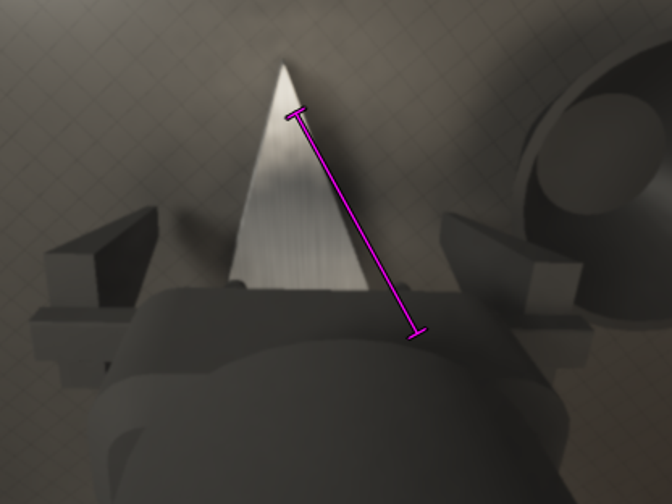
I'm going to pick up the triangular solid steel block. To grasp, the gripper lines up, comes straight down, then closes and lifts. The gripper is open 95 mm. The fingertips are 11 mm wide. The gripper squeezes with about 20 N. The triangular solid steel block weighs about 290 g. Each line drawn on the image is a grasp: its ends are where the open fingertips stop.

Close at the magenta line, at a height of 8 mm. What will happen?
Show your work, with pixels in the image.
Open fingertips: (295, 113) and (417, 333)
Way in: a finger hits the triangular solid steel block at (301, 110).
Answer: A finger hits the triangular solid steel block on the way in.
